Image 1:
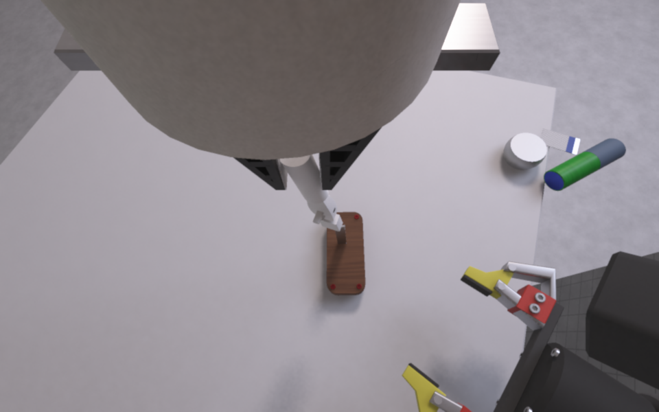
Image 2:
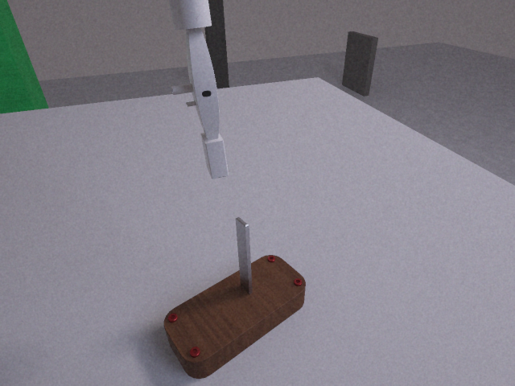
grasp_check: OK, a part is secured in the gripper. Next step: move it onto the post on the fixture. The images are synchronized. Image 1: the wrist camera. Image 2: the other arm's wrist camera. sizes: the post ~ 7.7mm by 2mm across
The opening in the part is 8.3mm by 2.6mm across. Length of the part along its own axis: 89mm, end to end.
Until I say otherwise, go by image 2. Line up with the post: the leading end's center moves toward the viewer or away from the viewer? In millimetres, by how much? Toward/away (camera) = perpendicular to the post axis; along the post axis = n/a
1.0 mm away
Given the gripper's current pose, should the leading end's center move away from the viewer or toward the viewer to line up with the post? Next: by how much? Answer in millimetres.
1.0 mm away
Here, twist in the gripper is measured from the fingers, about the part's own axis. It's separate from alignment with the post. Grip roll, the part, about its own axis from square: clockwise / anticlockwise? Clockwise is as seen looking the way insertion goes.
Clockwise
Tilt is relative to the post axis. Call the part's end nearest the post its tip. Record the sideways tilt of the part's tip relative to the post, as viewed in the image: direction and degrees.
Right, 3°
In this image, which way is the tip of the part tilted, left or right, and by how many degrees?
Right, 3 degrees
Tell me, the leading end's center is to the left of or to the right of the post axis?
Left
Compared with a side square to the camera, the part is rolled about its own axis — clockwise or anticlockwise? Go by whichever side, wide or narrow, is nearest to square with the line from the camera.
Anticlockwise
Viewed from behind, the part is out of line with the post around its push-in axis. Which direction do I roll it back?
Counterclockwise
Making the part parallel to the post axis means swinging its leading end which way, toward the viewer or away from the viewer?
Away
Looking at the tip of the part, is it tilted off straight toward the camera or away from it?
Toward
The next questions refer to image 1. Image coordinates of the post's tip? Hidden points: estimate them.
(339, 226)
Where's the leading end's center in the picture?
(332, 224)
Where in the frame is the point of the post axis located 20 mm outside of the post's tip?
(338, 216)
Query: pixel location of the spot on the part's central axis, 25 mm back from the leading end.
(325, 211)
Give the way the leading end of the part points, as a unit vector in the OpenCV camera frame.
[0.18, 0.37, 0.91]
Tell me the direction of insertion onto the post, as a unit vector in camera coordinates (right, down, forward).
[0.08, 0.38, 0.92]
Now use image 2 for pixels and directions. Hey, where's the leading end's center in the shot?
(217, 171)
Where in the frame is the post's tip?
(242, 220)
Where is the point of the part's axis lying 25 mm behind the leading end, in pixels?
(206, 108)
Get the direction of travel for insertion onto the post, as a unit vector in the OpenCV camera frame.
[0.02, 0.83, 0.56]
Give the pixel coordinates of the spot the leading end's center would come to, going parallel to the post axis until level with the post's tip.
(223, 224)
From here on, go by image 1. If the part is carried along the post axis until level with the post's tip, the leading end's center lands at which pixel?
(335, 236)
